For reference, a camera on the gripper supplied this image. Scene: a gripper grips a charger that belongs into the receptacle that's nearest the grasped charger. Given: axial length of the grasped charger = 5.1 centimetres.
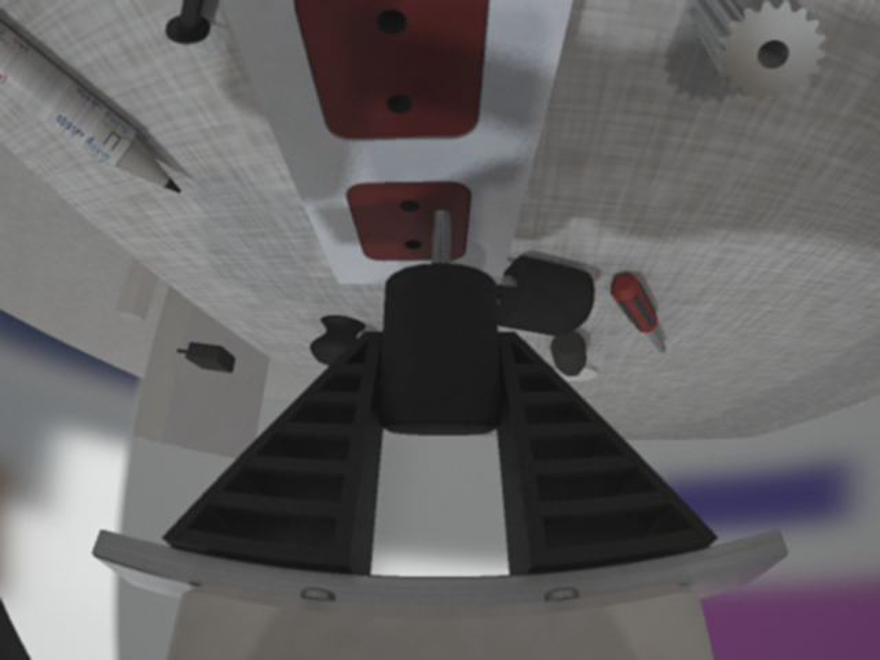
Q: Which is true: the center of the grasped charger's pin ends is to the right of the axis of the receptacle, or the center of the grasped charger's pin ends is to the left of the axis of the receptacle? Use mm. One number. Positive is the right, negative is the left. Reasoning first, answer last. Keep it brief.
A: Leading end at (441, 232), receptacle at (411, 226)
Gap along the axis ≈ 3.6 mm
Pushed straight in, it lands at (441, 221)
Its miss has a component of 29.6 px to the right
Scale that way ≈ 3.69 px/mm
Offset = 29.6 / 3.69 = 8.0 mm
So: 8.0
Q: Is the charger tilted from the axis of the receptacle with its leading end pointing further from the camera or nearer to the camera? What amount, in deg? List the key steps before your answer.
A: If it were straight, the charger would be seen about 57° from end-on
It's seen about 60° from end-on
Its rear end leans 60 - 57 = 3° further from the camera, so its leading end points nearer to the camera
So: 3° nearer
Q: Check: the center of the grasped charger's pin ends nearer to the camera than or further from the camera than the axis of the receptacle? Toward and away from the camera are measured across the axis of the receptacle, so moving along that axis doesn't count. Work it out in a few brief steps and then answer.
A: Leading end at (441, 232), receptacle at (411, 226)
Gap along the axis ≈ 3.6 mm
Pushed straight in, it lands at (441, 221)
Its miss has a component of 6.1 px nearer to the camera
Scale that way ≈ 2.06 px/mm
Offset = 6.1 / 2.06 = 3.0 mm
So: Nearer
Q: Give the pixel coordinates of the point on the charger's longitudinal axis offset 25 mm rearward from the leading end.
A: (440, 321)
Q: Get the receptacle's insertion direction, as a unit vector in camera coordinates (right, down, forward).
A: [0.00, -0.94, 0.35]
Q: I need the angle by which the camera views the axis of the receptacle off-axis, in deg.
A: 56
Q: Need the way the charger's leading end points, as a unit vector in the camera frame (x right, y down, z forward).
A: [0.01, -0.96, 0.30]
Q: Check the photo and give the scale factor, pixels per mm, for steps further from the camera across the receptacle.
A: 2.0
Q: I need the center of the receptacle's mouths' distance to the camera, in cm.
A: 12.2 cm
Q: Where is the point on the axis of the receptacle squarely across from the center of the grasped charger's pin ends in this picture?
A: (410, 237)
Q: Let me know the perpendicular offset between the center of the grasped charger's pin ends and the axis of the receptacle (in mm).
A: 8.6
